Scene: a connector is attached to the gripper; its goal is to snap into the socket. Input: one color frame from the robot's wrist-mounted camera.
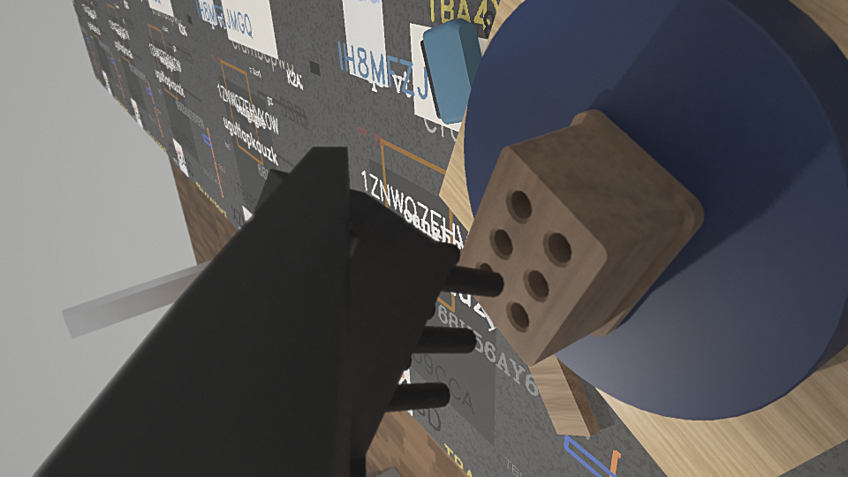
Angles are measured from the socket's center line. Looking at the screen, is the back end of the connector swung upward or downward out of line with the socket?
upward
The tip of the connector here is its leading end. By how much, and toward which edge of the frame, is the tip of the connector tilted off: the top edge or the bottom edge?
18° toward the bottom edge
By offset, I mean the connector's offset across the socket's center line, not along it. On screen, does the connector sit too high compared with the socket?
No
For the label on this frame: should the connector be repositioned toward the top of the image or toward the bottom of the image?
Top
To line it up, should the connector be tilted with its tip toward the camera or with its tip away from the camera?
Tilt it 25° with its tip toward the camera.
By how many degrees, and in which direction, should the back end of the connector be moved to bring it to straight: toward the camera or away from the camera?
25°, away from the camera
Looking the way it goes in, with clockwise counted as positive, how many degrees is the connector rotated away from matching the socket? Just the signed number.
-21
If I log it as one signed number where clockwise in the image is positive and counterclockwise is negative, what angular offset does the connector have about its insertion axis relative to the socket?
-21°
